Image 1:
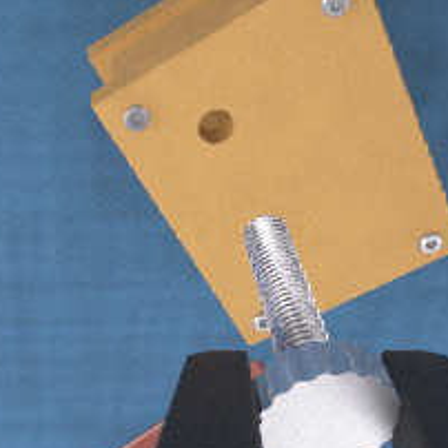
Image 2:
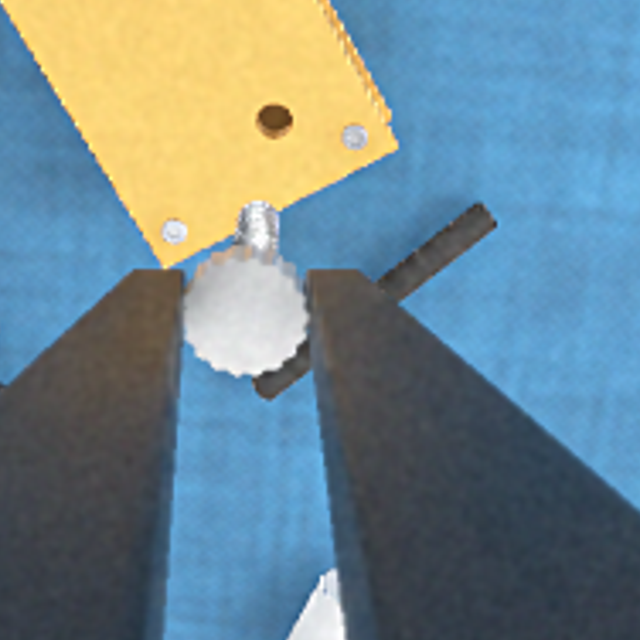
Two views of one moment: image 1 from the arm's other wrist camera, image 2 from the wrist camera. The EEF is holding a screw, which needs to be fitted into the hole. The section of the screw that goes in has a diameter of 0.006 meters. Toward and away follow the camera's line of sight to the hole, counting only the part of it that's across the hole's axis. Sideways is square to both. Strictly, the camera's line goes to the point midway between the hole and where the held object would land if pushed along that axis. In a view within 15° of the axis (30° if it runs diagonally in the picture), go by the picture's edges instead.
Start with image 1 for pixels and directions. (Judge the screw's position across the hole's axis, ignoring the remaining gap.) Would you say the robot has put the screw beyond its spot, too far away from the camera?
No
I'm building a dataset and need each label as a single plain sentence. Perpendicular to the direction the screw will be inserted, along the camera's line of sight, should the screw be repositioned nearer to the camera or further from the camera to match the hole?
It should be repositioned further from the camera.
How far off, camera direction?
3.8 mm too close to the camera.
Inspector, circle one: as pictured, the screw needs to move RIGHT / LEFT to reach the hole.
Left
